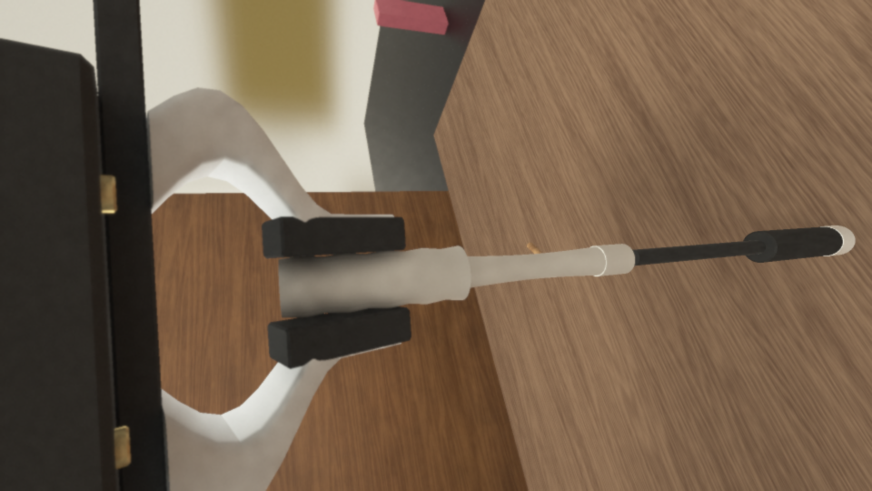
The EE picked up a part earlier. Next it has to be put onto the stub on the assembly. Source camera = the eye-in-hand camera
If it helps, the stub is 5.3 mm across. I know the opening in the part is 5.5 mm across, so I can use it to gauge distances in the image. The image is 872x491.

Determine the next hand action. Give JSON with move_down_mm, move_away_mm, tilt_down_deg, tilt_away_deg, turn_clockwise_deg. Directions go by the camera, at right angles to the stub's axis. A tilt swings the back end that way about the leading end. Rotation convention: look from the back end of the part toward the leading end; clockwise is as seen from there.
{"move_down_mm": 0.0, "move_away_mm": 0.0, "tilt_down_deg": 0, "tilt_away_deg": 0, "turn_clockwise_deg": 0}

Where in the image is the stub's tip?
(632, 257)

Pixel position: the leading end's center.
(623, 258)

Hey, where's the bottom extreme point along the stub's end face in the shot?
(633, 265)

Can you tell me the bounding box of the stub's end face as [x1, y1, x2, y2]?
[626, 249, 639, 265]

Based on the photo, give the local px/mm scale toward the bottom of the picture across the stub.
3.1

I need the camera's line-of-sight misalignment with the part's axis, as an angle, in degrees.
45°

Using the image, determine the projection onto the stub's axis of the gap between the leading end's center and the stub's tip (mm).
3.8 mm

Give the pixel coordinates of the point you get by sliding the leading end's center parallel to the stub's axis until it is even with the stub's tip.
(632, 257)

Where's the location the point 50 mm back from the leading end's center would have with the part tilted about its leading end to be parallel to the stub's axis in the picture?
(483, 270)

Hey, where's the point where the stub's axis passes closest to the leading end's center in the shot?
(623, 258)
